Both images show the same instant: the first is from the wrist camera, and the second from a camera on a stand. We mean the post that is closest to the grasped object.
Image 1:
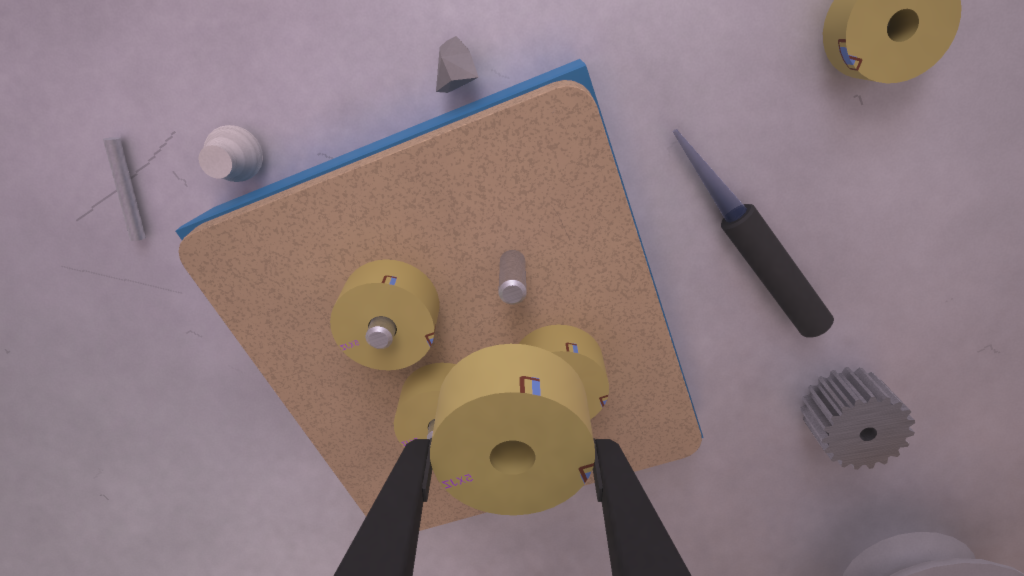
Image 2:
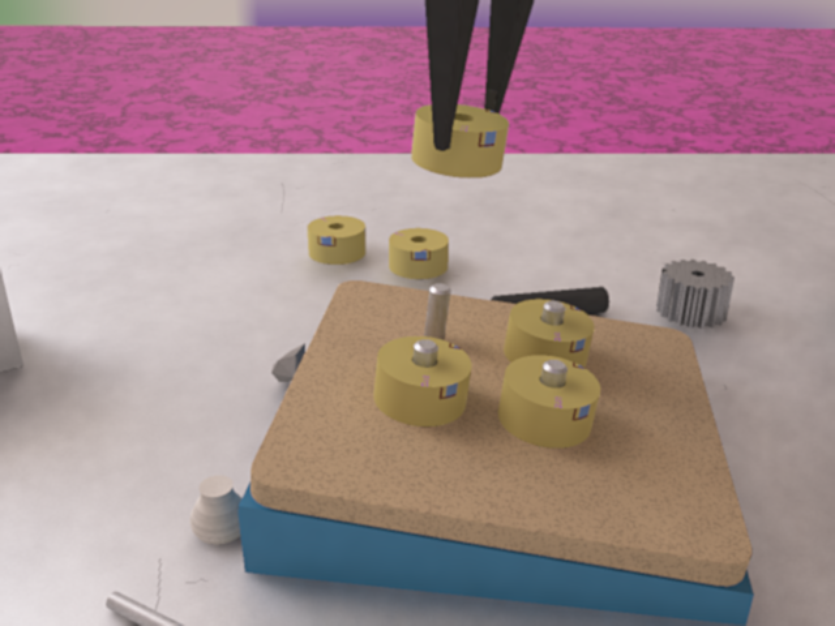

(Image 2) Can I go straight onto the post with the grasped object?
Yes. It's lined up and straight, so push it straight on.
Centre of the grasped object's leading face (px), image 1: [512, 404]
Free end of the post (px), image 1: [512, 294]
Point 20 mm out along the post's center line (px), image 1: [512, 327]
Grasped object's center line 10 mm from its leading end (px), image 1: [512, 432]
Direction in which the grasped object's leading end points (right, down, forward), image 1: [0.00, -0.48, 0.88]
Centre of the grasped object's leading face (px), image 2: [456, 162]
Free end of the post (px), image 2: [440, 287]
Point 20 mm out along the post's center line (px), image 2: [446, 244]
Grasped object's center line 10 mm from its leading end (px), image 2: [459, 137]
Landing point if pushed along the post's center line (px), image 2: [440, 287]
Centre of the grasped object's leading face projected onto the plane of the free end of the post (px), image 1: [512, 293]

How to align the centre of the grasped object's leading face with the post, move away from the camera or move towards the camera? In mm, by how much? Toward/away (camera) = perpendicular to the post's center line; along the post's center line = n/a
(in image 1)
0.2 mm away
